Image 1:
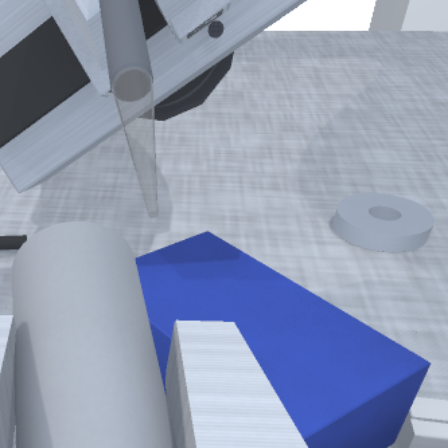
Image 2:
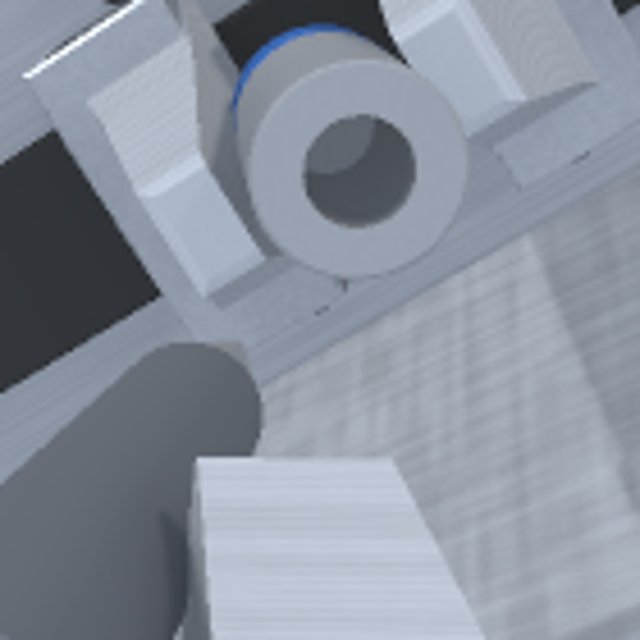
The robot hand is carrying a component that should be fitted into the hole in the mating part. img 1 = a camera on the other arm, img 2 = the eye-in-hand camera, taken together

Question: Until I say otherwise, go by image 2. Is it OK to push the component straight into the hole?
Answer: No. Swing the component's tail end 6° right and 6° down in the image, pivoting on its tip. Shift the component 10.4 mm right and 11.5 mm up in the image. Then slide it straight in.
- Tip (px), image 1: (153, 214)
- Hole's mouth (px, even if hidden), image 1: (73, 270)
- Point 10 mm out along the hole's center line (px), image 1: (68, 228)
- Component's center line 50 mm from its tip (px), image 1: (125, 47)
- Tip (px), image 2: (234, 351)
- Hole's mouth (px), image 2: (359, 172)
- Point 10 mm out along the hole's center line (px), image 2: (370, 188)
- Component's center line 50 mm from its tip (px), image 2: (165, 447)
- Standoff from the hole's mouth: 17.6 mm
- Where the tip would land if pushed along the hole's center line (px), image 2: (227, 308)
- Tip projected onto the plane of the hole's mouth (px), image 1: (172, 283)

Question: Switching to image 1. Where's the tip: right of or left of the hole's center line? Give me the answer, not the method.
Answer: Right

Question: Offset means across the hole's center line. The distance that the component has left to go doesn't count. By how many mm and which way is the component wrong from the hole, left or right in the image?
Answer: 13.9 mm right
